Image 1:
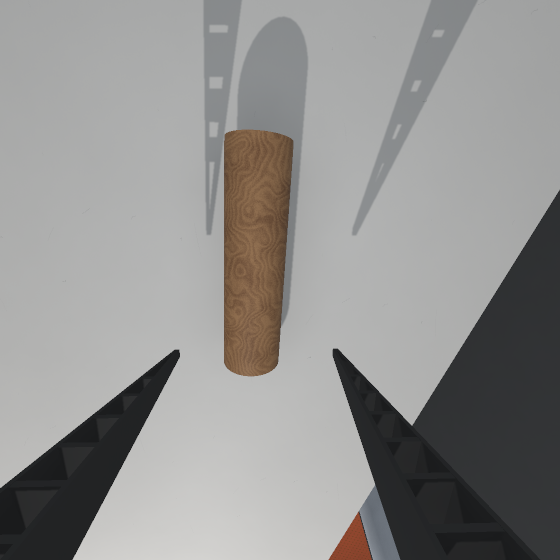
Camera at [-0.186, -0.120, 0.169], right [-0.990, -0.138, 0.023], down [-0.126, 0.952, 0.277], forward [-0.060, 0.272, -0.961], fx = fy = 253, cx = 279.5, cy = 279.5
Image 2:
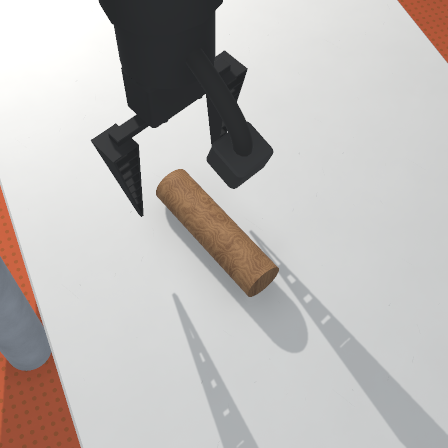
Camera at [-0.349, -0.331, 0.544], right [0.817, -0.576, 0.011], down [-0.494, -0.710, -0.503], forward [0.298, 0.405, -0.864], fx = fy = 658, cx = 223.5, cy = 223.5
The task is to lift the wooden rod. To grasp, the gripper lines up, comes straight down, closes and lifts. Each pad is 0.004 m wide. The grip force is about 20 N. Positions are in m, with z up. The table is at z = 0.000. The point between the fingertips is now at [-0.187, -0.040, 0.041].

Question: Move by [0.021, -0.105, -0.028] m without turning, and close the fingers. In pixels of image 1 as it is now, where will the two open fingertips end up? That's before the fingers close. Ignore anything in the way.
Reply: [166, 156] and [322, 157]

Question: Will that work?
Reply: Yes.
